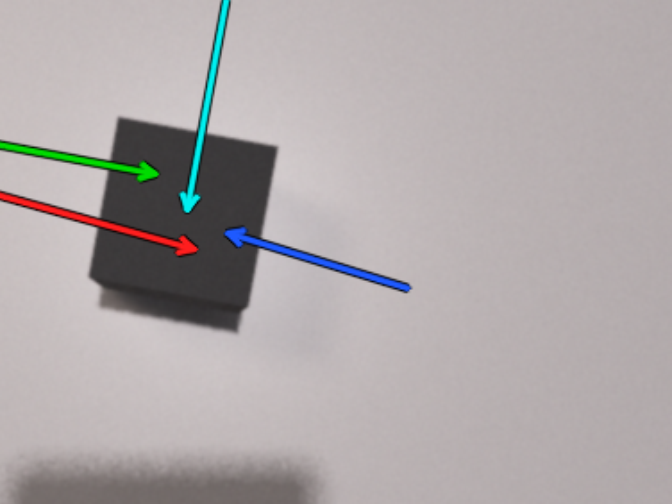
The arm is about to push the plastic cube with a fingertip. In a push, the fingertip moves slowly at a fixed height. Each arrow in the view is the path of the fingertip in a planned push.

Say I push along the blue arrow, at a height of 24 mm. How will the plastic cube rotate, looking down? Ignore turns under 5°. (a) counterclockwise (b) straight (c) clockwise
b
